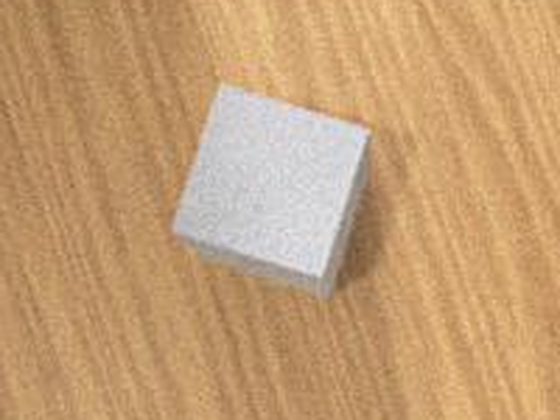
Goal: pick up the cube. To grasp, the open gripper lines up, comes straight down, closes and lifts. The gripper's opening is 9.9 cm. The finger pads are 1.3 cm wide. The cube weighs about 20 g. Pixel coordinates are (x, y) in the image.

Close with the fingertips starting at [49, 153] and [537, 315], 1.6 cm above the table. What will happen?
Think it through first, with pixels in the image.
Way in: clear.
The fingers overlap it by 1.3 cm from their tips.
Width at the pads: 2.7 cm
Once gripped, the pads press on it head-on.
Weight: about 20 g
Center of mass: [278, 198], 0.6 cm horizontally from the middle of where it's gripped
The pads can hold that.
Answer: It's held firmly, and lifts cleanly.
